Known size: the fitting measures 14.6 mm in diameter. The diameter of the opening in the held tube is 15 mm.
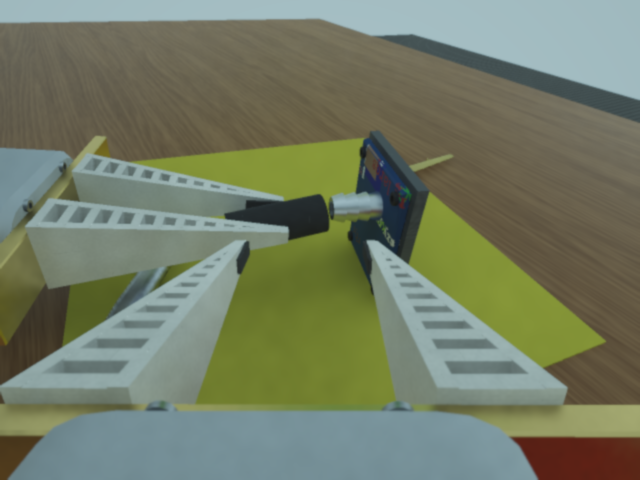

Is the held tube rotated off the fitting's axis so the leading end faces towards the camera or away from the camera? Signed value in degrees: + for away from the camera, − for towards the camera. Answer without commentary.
2
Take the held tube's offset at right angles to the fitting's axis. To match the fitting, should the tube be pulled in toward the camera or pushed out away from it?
Pulled in
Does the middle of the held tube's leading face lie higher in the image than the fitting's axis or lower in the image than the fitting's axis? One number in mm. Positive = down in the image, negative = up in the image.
2
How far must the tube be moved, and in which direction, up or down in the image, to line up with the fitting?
2 mm up
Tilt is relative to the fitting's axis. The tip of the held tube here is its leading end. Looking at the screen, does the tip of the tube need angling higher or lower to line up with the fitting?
Lower
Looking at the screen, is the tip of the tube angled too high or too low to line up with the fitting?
Too high
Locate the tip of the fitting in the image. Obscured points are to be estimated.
(331, 208)
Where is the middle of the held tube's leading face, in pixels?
(323, 212)
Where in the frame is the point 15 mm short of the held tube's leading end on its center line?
(294, 219)
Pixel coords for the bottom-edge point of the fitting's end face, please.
(332, 220)
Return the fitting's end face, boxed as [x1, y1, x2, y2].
[328, 196, 334, 220]
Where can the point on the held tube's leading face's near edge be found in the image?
(328, 212)
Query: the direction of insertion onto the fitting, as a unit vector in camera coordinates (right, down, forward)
[0.98, -0.07, 0.21]
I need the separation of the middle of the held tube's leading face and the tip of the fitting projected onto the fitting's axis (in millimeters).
2
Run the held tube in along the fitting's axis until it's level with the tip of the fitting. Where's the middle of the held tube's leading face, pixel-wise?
(327, 212)
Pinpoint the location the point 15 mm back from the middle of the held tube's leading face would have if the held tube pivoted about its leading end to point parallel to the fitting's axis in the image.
(293, 214)
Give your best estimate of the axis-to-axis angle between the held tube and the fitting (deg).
9
